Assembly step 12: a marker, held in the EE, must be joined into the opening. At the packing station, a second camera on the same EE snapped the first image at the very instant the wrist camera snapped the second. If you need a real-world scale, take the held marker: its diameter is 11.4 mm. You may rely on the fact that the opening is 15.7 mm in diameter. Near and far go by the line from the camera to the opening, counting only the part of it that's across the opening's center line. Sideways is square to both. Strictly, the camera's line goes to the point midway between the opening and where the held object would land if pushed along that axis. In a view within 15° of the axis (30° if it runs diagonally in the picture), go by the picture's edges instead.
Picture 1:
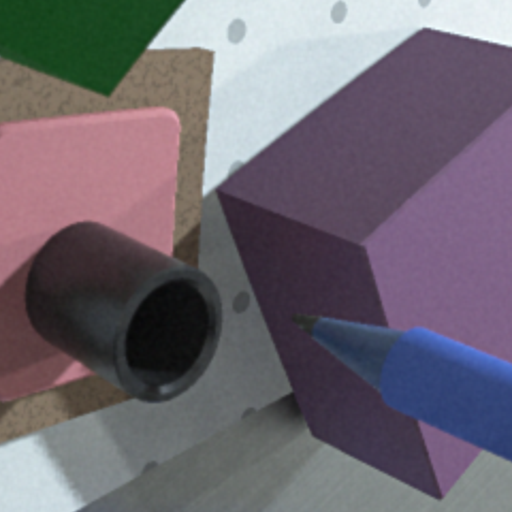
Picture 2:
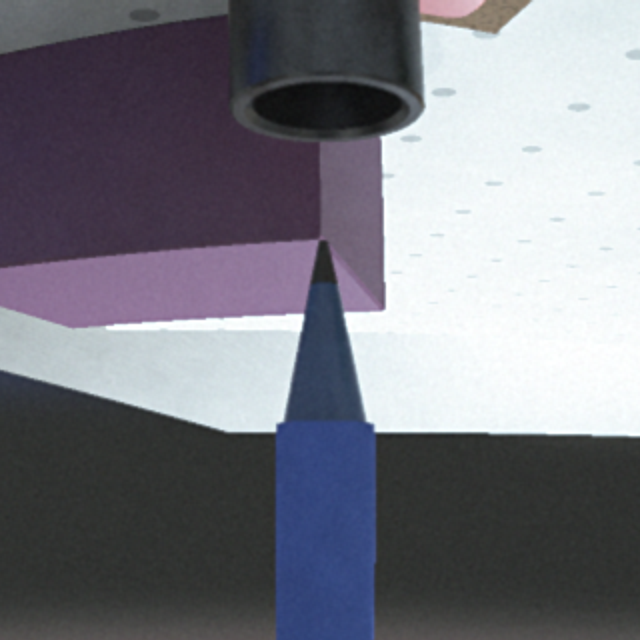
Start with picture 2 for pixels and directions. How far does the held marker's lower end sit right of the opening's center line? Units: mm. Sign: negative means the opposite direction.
-1
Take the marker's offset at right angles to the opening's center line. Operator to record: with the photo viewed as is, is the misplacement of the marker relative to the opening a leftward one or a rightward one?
Leftward
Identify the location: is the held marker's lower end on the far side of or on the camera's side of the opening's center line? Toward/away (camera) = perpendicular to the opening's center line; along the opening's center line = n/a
far side
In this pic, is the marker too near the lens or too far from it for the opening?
Too far
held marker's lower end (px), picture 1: (294, 317)
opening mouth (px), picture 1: (171, 336)
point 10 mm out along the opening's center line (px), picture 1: (216, 361)
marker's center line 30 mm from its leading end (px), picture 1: (459, 390)
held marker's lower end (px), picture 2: (323, 241)
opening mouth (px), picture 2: (327, 112)
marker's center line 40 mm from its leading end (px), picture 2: (324, 585)
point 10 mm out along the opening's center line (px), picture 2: (329, 201)
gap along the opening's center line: 11 mm
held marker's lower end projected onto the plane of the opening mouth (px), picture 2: (321, 155)
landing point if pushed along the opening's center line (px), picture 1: (244, 294)
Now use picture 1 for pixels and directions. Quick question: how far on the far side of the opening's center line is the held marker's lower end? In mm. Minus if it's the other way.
+10
